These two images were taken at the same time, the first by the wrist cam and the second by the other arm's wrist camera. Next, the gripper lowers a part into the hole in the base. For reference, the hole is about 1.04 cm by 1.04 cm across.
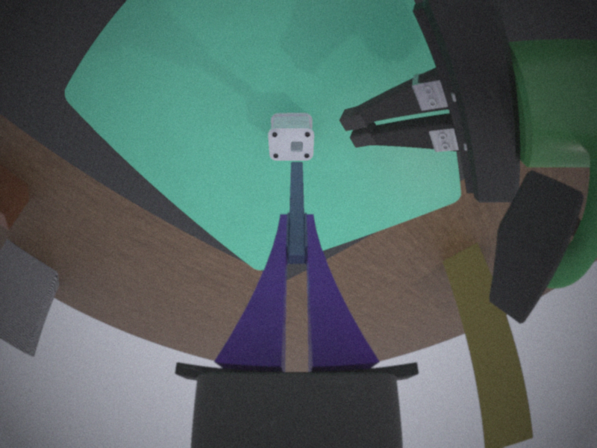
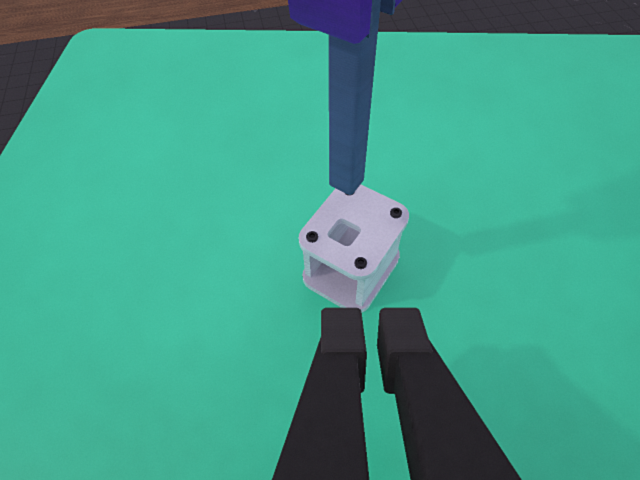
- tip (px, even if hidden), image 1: (296, 166)
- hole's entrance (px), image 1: (296, 146)
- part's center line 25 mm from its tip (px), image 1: (296, 187)
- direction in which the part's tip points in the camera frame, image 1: [0.00, -0.75, 0.67]
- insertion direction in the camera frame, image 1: [0.00, -0.75, 0.67]
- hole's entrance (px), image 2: (344, 232)
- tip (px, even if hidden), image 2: (346, 182)
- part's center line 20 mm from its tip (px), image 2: (348, 136)
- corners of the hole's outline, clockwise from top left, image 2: (339, 216), (363, 228), (348, 248), (325, 235)
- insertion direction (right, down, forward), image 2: [0.02, 0.55, 0.83]
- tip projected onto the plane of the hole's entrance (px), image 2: (344, 232)
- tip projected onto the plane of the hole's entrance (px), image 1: (296, 146)
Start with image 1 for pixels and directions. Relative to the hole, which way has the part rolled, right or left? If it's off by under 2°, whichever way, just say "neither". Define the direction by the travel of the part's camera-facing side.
neither
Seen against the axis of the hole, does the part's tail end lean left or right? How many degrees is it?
0.0°
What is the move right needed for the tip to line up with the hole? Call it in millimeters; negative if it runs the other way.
0.0
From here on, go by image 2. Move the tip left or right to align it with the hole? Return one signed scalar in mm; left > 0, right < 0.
0.0
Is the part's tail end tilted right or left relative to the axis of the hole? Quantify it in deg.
0.0°
